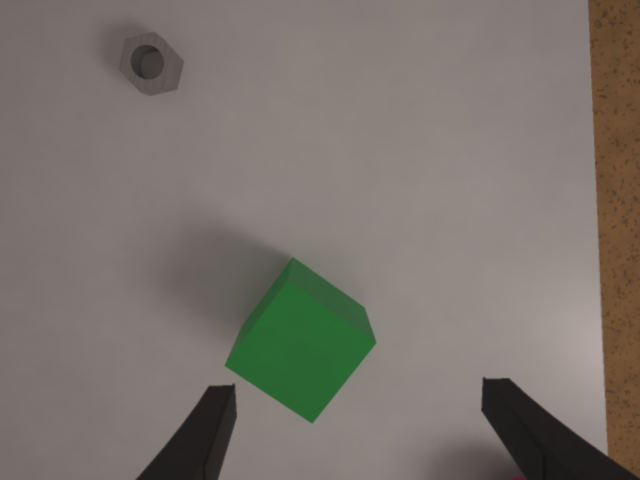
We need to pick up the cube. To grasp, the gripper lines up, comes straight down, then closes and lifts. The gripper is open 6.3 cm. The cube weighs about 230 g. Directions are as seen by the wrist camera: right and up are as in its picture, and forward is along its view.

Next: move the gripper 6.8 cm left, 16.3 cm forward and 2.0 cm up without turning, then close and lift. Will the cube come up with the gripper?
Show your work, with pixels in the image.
Open fingertips: (175, 273) and (277, 271)
Their height above the table: 3.7 cm
Way in: a finger hits the cube at (280, 289).
Answer: No

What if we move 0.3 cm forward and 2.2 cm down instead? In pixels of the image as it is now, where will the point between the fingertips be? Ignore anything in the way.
(358, 476)

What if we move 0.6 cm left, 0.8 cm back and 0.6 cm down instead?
(338, 431)

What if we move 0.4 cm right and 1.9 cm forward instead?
(368, 374)

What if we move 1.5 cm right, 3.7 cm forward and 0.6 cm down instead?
(392, 378)

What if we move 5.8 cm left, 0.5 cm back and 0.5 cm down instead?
(125, 427)

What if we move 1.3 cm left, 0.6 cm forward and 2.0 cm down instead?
(310, 463)
